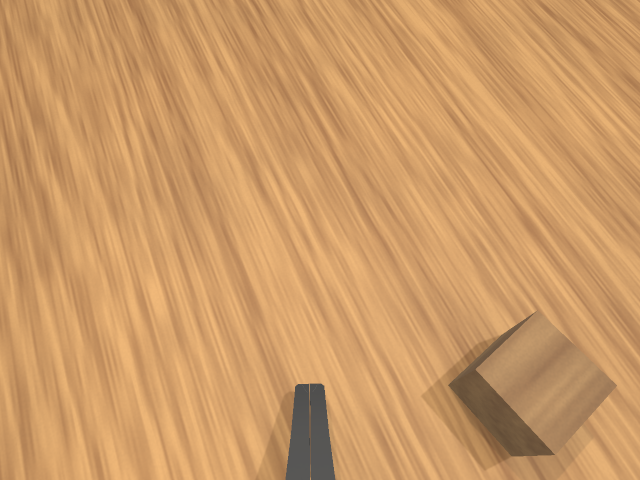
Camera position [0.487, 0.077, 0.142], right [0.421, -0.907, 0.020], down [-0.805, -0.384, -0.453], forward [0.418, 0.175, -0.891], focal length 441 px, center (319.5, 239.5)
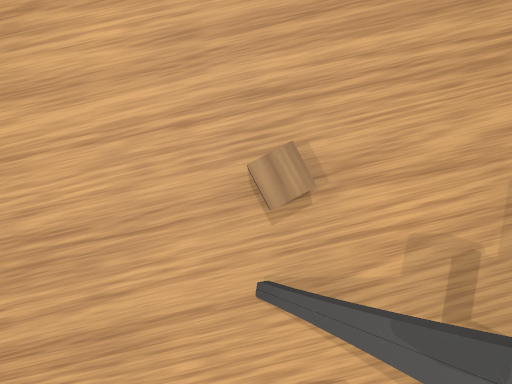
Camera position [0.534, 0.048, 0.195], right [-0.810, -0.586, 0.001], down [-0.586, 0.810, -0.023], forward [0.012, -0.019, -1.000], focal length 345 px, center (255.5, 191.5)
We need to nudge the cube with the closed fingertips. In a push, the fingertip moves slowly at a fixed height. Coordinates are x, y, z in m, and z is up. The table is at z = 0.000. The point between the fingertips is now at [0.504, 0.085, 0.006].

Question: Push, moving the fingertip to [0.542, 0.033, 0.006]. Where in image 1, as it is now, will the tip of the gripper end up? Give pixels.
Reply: [513, 350]

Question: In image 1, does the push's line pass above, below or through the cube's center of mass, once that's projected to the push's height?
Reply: Above it

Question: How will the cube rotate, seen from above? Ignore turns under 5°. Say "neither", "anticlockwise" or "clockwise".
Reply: clockwise
